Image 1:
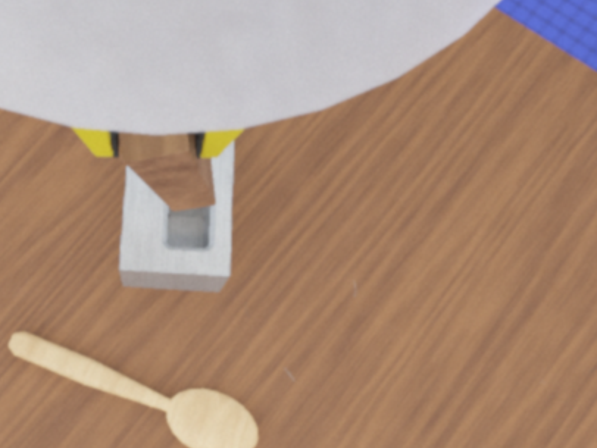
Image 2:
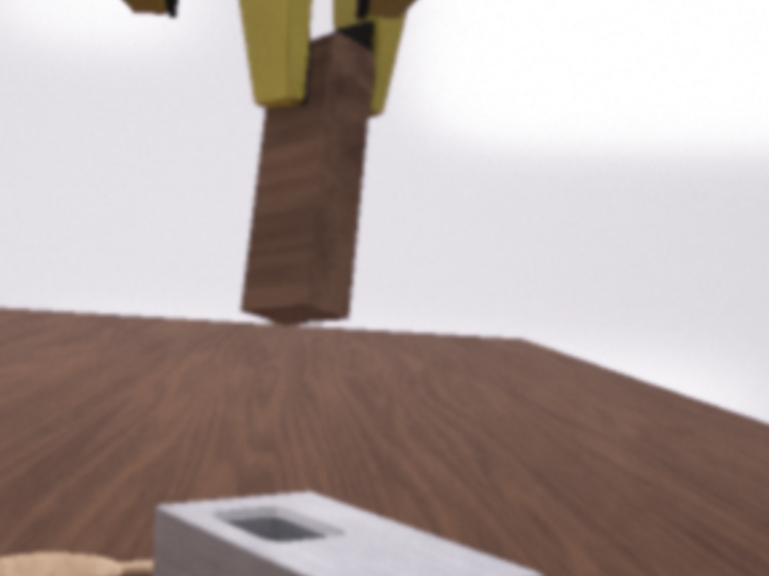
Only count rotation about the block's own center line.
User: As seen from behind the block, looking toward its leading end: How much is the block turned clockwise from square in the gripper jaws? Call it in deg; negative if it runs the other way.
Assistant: -7
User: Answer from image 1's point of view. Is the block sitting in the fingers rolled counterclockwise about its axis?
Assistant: Yes
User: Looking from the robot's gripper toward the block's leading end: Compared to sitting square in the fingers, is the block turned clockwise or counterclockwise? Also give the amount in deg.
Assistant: 7° counterclockwise
